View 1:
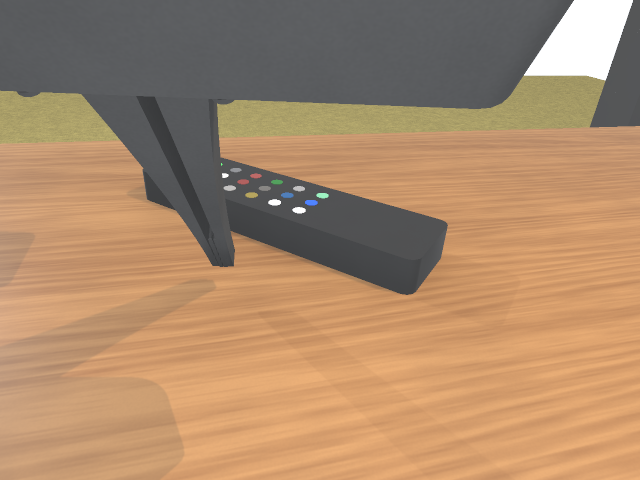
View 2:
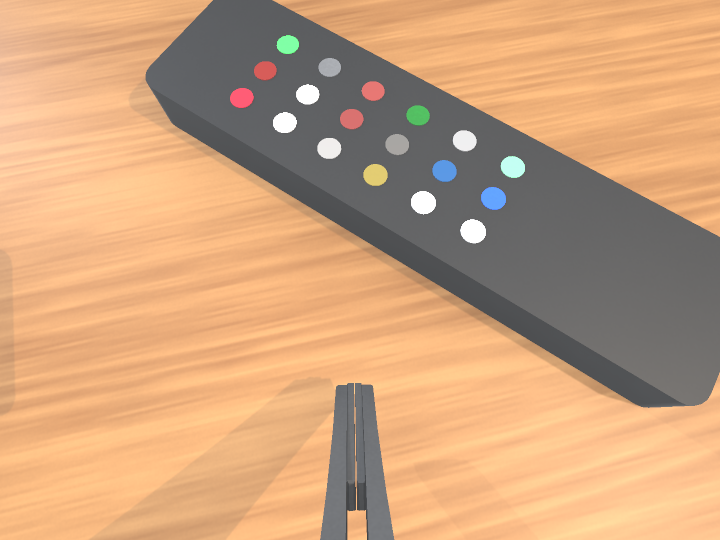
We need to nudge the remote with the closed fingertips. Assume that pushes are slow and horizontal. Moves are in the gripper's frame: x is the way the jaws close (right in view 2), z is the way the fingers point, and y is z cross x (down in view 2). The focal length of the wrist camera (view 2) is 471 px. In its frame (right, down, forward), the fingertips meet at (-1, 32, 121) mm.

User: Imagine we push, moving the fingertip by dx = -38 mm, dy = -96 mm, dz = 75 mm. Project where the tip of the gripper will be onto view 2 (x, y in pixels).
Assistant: (234, 21)

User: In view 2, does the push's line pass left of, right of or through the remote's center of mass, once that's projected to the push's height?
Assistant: Left of it

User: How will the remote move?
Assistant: It slides, and turns clockwise by about 20° (seen from above).
